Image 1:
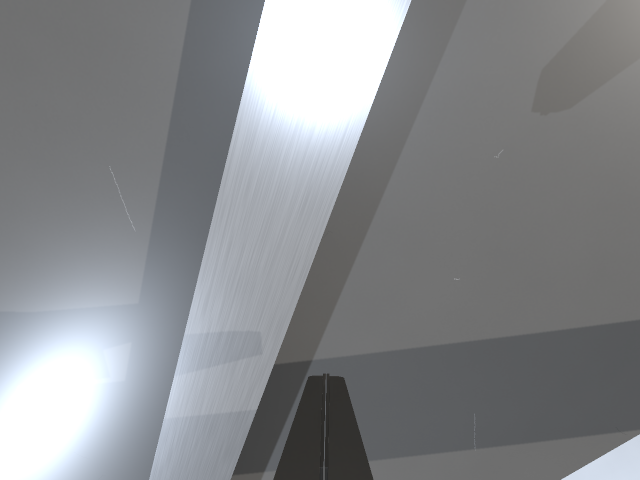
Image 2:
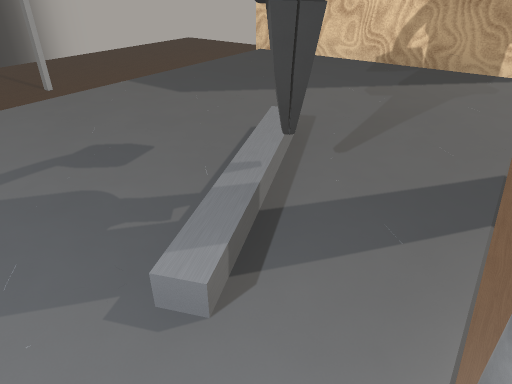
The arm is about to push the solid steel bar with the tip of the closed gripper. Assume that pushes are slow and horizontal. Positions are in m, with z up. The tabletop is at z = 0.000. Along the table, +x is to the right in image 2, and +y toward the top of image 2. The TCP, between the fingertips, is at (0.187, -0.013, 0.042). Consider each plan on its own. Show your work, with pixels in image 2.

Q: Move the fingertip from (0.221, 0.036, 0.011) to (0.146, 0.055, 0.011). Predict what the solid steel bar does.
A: Center of mass: (252, 171)
Path: (322, 146) to (235, 137)
Looking along the push, its line passes 0.060 m right of the center of mass.
Pushing on the right turns it counterclockwise.
Answer: It slides, and turns counterclockwise by about 20° (seen from above).

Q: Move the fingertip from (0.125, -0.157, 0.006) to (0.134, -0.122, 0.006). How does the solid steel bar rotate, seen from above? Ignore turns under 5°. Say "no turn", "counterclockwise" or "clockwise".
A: Center of mass: (252, 171)
Path: (159, 340) to (193, 281)
The line of the push goes through the center of mass.
That leaves almost no lever to turn it.
Answer: no turn

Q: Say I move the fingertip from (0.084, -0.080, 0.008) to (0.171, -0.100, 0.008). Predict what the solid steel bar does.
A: Center of mass: (252, 171)
Path: (120, 228) to (267, 250)
Looking along the push, its line passes 0.085 m right of the center of mass.
Pushing on the right turns it counterclockwise.
Answer: It slides, and turns counterclockwise by about 20° (seen from above).
